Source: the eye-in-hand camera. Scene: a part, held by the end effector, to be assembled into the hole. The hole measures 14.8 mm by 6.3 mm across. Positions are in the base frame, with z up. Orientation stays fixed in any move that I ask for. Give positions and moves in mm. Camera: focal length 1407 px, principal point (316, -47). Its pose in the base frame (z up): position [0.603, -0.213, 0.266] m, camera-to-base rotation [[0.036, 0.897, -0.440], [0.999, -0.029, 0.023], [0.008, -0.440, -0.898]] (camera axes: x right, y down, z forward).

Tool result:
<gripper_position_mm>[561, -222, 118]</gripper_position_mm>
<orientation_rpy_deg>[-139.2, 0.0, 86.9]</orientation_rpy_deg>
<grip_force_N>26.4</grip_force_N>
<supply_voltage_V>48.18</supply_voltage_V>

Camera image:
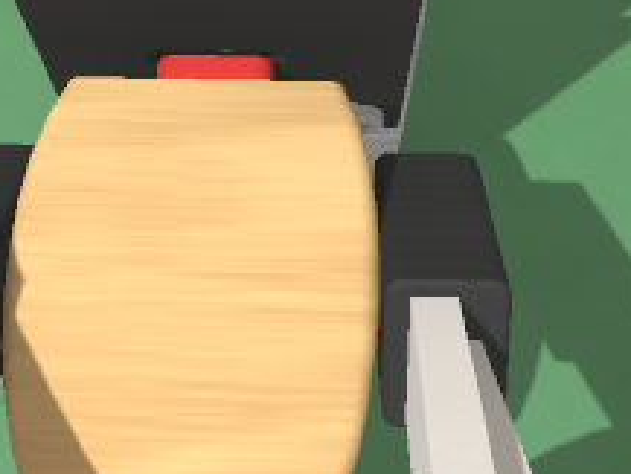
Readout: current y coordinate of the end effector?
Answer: -222 mm
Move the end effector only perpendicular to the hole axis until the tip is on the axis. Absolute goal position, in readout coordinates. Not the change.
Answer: [561, -222, 118]
